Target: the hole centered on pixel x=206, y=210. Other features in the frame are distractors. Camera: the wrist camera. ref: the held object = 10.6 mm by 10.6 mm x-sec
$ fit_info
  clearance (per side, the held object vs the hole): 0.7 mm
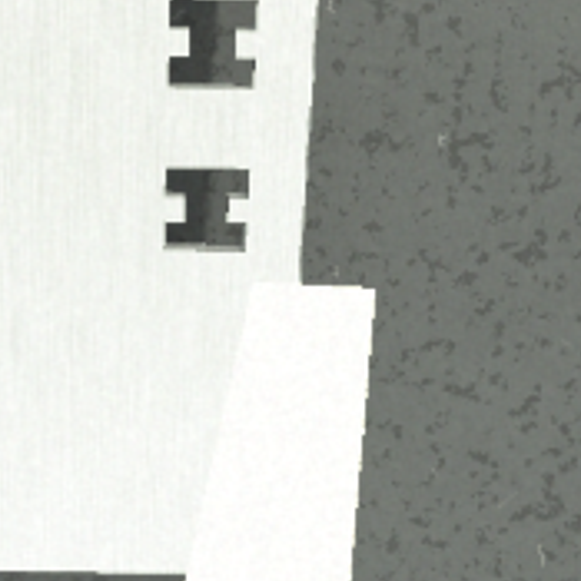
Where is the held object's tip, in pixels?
(311, 337)

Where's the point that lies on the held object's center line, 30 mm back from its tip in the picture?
(281, 530)

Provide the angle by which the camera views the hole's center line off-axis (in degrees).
13°

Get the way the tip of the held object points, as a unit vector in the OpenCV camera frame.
[0.17, -0.60, 0.78]

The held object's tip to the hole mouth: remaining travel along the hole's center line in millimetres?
Unclear from nearly end-on: about 69 to 93 mm. A look from the side would settle it.

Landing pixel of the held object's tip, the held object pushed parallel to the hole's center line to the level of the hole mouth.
(244, 154)

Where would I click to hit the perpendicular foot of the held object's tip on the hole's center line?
(248, 420)

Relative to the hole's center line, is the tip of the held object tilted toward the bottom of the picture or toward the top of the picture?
up

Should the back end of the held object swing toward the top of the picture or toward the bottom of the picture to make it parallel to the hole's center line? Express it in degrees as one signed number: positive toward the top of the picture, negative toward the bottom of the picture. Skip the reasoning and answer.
12

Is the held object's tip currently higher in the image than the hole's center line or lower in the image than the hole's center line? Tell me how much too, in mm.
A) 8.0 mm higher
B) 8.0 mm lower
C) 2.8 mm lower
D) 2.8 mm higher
A

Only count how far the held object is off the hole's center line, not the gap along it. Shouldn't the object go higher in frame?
No

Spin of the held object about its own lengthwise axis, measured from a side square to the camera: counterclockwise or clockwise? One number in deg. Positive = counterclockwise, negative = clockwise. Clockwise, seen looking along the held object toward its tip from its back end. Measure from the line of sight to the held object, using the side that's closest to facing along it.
5

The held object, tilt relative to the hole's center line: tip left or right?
right

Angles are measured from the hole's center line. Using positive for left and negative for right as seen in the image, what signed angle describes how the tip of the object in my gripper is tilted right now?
-10°
